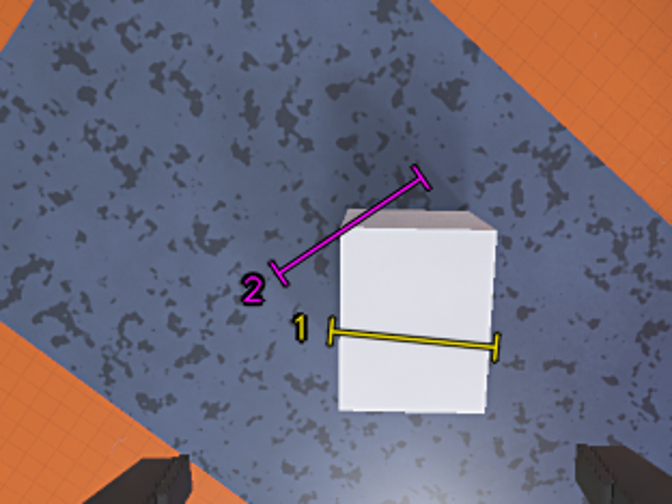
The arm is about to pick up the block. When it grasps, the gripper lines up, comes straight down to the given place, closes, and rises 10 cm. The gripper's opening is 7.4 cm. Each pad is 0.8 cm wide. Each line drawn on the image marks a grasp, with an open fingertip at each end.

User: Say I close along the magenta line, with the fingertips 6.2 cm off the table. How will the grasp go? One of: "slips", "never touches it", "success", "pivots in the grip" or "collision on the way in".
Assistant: slips
